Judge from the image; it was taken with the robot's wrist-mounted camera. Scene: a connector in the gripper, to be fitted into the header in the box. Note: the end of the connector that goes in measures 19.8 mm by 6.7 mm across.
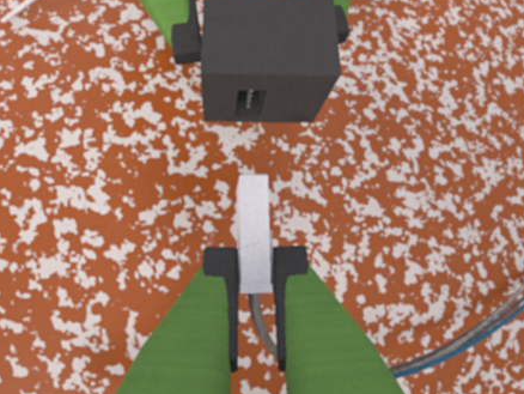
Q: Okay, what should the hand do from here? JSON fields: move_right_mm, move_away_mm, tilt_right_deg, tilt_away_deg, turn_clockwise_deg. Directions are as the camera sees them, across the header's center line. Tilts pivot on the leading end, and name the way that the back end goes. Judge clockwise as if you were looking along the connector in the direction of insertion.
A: {"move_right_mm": -0.1, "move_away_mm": 0.0, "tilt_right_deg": 0, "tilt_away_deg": 0, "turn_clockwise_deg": 0}
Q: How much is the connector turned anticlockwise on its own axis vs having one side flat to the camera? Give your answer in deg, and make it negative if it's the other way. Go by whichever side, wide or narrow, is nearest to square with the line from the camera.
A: -4
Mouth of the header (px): x=249, y=104
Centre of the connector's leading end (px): x=251, y=182
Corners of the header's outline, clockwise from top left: x=237, y=90, x=267, y=90, x=260, y=116, x=234, y=116
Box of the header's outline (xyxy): [234, 90, 267, 116]
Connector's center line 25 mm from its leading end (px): x=252, y=278
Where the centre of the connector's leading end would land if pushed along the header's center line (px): x=250, y=104
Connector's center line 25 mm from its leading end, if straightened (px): x=252, y=278
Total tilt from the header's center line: 0°
